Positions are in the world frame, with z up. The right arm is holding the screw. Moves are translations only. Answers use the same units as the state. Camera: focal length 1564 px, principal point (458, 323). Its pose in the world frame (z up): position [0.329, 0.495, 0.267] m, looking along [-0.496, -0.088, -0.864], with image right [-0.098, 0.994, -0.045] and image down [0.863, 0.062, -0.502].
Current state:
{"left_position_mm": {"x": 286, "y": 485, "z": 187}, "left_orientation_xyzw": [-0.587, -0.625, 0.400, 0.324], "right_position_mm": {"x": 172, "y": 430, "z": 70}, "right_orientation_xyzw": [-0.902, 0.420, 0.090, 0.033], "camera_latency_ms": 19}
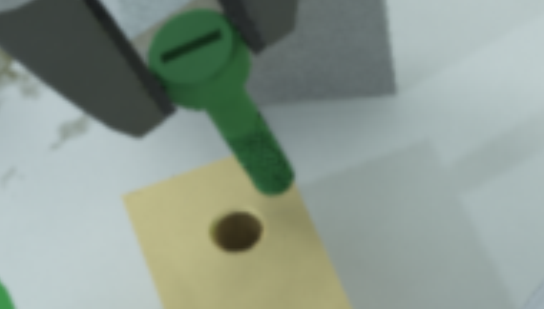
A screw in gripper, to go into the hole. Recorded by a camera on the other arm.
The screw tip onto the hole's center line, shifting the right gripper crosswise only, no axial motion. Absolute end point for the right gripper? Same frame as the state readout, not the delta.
{"x": 180, "y": 423, "z": 70}
